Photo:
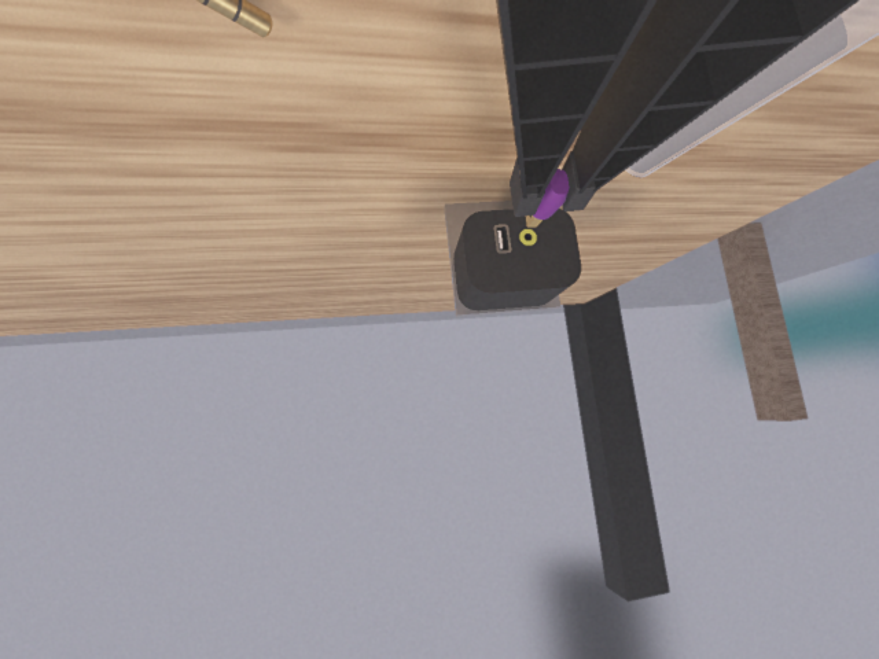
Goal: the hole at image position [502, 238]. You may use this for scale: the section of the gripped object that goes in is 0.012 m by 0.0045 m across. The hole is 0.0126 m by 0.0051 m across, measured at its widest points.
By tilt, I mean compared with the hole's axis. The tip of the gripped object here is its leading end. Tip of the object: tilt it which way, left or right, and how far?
5° to the right
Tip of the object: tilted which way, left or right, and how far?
5° to the left
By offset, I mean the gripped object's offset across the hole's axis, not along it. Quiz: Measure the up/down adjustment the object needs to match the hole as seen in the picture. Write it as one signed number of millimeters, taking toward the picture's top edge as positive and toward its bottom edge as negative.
-4.8 mm
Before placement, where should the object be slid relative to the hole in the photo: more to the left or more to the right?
It should be slid more to the left.
